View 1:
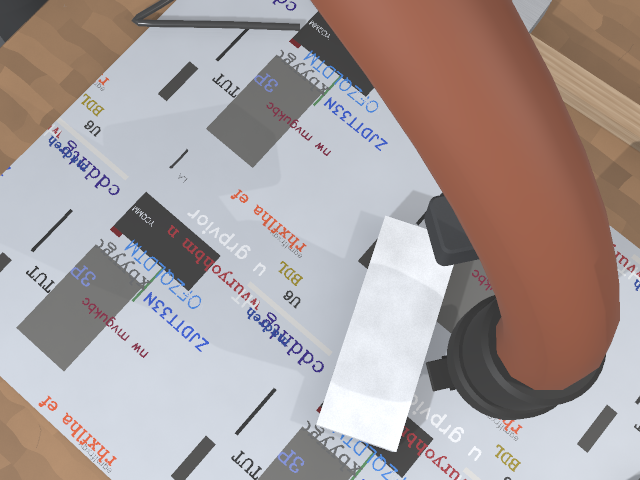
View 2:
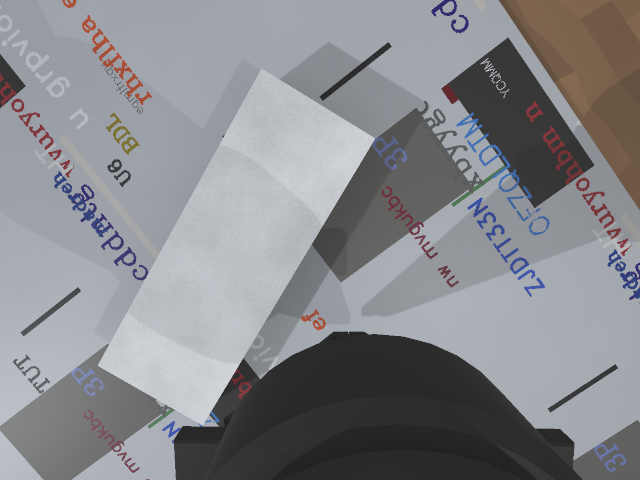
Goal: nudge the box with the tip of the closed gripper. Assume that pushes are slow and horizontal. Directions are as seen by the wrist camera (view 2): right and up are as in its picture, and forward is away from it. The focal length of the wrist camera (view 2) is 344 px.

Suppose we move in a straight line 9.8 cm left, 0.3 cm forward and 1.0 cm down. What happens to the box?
It slides, and turns clockwise by about 25° (seen from above).
